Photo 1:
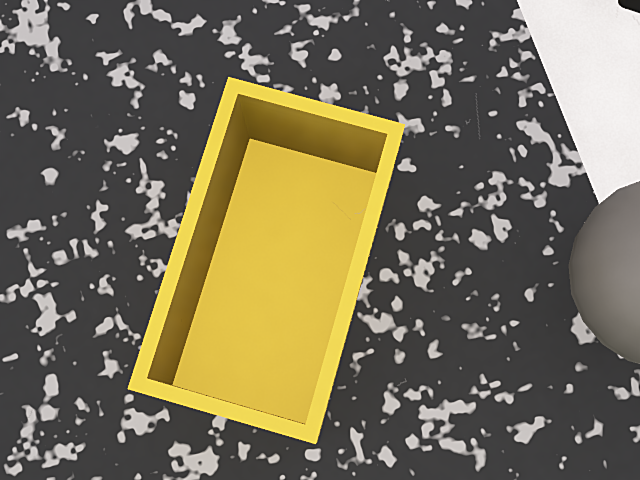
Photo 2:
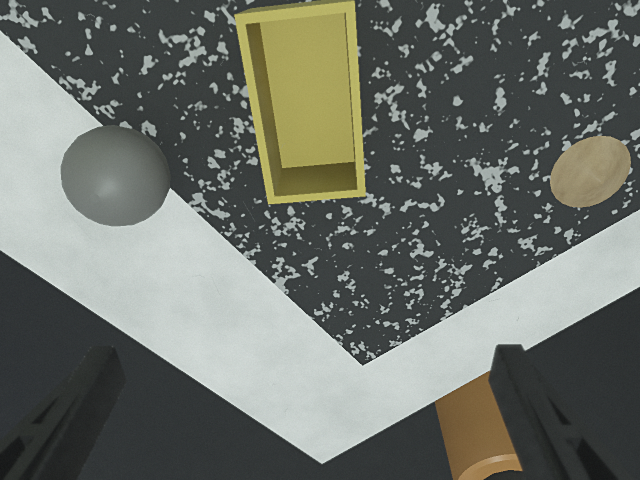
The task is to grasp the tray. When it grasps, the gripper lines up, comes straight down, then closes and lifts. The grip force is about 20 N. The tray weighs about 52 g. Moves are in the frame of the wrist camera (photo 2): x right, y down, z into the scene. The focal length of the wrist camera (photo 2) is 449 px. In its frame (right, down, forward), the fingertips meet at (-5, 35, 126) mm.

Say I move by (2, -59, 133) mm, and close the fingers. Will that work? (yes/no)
no
